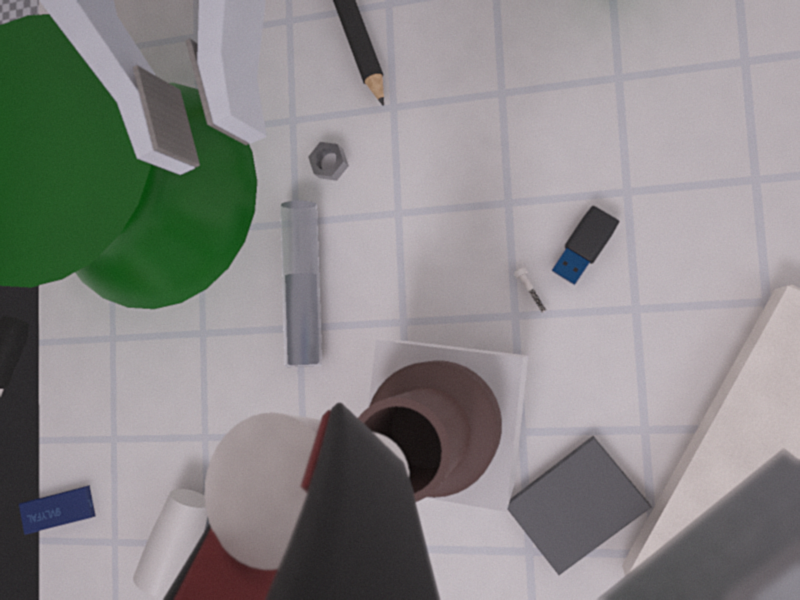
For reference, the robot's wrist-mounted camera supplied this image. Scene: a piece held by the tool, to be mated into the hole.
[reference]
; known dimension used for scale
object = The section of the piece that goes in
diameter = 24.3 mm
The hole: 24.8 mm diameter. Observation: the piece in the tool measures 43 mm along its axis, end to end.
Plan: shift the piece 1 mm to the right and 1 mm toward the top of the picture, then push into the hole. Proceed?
No. That move goes the wrong way. Tilt the piece's rear end 8° to the right and 8° toward the bottom of the picture, pivoting on its tip. Move the piece 1 mm to the left and 1 mm toward the top of the picture. Then guide it straight in.
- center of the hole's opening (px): [398, 450]
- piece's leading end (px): [368, 476]
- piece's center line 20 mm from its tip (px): [328, 481]
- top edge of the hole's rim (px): [398, 406]
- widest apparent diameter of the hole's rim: 90 px
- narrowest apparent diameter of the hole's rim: 85 px
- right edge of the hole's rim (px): [441, 452]
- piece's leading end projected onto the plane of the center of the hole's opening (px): [400, 453]
